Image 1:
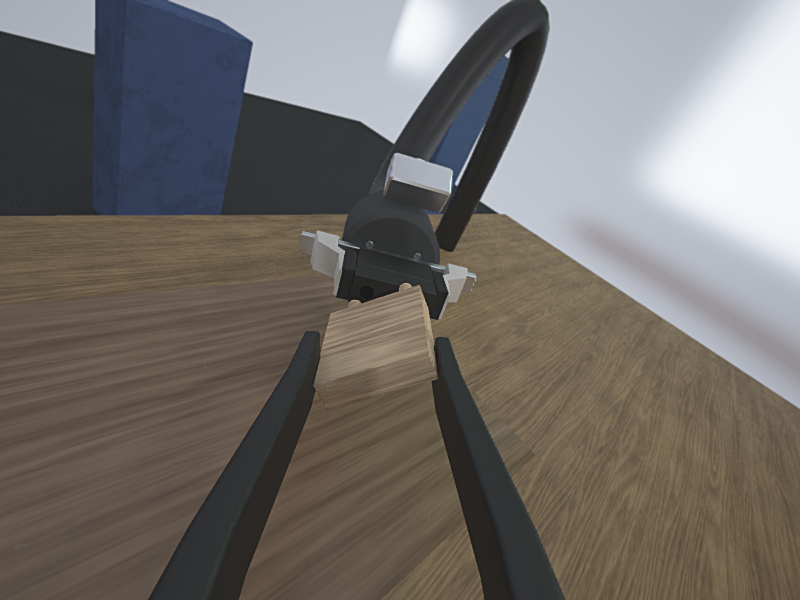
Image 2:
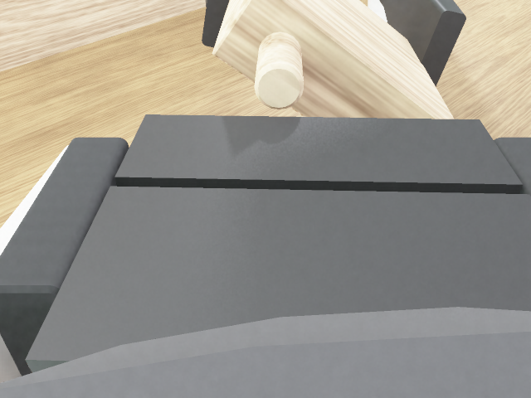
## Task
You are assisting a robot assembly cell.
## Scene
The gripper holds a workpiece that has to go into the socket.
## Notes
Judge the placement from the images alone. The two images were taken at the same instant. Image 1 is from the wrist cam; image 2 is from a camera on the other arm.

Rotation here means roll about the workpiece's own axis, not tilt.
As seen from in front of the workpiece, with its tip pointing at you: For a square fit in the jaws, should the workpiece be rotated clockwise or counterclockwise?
counterclockwise

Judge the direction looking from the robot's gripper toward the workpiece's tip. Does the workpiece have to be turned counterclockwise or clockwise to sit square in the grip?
clockwise

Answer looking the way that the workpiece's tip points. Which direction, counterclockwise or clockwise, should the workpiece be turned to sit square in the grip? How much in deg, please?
clockwise, 23.7°

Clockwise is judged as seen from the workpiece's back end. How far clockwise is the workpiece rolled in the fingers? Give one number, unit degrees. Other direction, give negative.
-23.7

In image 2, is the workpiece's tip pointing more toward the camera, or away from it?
toward
